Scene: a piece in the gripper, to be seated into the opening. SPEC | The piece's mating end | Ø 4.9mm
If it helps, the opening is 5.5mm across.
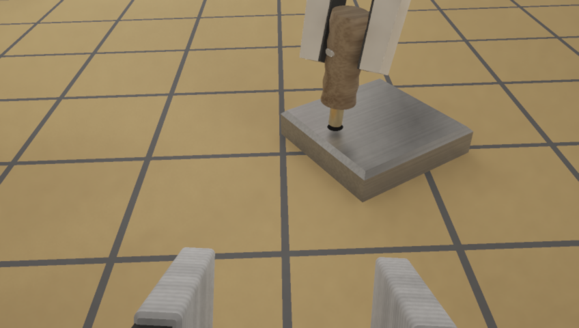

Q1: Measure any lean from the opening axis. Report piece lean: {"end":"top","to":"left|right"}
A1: {"end":"top","to":"right"}
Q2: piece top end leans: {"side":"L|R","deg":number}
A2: {"side":"R","deg":5}
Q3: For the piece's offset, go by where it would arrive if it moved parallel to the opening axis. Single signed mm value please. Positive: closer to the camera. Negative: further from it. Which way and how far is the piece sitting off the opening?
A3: 1
